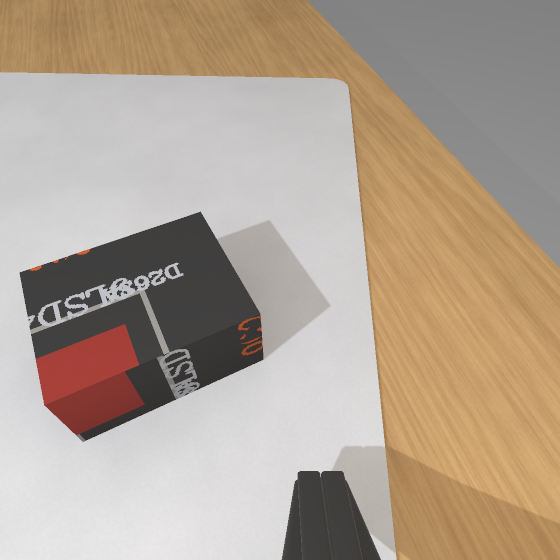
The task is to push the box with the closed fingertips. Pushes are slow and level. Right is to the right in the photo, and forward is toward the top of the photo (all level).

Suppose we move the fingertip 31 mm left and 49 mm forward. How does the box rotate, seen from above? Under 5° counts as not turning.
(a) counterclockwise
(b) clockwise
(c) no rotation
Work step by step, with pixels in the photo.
The push goes from [320, 491] to [218, 332].
In the photo, it goes mostly up.
The center of mass is at [146, 317]. Projected to the push's height, it's at [148, 322].
The push's line passes right of the center of mass.
Pushing up, right of the center of mass, turns it counterclockwise.
Answer: a
